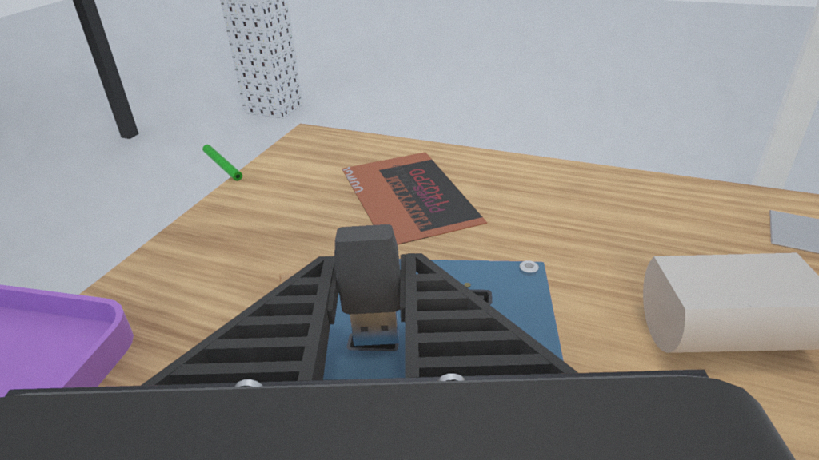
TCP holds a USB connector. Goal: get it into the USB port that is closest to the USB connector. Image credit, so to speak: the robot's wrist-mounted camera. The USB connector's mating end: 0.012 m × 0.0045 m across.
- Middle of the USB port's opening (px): (373, 341)
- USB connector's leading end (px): (376, 339)
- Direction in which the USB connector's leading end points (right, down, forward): [0.06, 0.86, 0.51]
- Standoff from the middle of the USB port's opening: 2.6 mm
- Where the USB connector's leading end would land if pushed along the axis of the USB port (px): (377, 346)
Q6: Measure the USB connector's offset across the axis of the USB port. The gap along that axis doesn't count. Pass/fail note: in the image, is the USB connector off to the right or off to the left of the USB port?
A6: Off to the right
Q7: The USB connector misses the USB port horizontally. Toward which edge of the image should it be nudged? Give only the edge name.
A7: left
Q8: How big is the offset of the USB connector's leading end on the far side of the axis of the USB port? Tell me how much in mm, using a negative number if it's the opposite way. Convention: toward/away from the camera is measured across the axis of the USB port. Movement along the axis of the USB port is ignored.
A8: -1.8
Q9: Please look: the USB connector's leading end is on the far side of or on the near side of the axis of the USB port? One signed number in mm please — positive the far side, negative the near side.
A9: -1.8
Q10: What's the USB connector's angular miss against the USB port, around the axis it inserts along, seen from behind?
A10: 5 degrees counterclockwise
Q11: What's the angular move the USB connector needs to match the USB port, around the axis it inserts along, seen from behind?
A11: 5 degrees clockwise
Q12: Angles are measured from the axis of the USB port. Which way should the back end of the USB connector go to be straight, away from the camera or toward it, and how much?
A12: Toward the camera, 4 degrees.
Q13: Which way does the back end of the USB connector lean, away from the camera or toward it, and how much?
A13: Away from the camera, 4 degrees.
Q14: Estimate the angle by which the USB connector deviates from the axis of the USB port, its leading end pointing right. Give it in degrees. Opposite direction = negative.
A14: 1
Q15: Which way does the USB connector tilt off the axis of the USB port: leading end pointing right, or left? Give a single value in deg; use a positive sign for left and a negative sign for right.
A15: -1
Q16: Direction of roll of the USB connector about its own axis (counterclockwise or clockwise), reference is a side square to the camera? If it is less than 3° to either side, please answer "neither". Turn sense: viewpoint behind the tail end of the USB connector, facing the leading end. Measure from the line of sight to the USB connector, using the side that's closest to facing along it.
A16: Clockwise
